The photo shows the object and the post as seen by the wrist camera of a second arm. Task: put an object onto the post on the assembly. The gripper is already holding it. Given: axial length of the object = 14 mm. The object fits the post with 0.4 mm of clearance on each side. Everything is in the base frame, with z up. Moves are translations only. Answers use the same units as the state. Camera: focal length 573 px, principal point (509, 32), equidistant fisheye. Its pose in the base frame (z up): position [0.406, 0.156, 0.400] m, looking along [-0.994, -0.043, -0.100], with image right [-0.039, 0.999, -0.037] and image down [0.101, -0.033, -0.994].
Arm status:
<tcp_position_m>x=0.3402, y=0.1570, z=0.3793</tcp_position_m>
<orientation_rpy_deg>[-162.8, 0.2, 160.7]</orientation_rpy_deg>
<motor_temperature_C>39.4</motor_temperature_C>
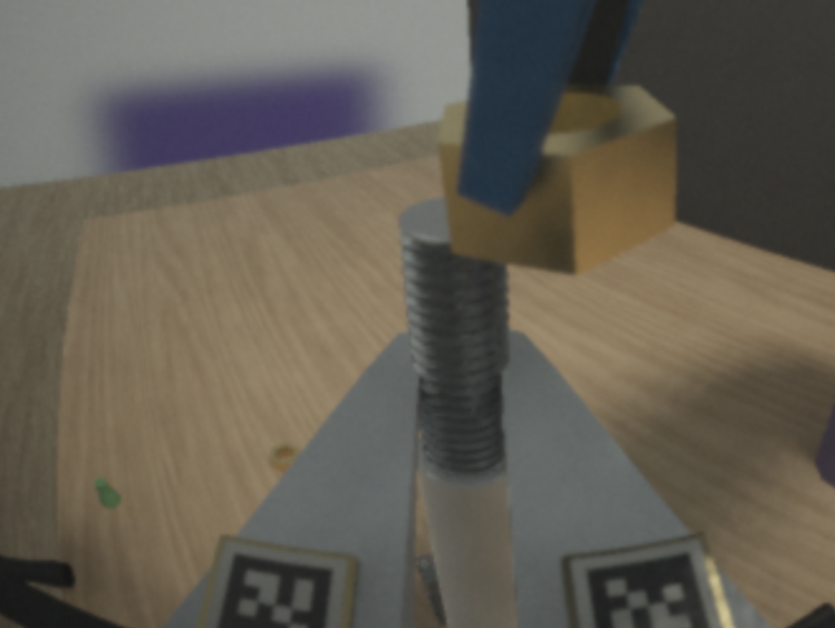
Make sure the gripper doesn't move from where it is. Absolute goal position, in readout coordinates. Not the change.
x=0.3402, y=0.1570, z=0.3793
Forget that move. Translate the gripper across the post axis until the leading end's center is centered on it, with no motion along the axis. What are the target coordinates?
x=0.3320, y=0.1427, z=0.3797
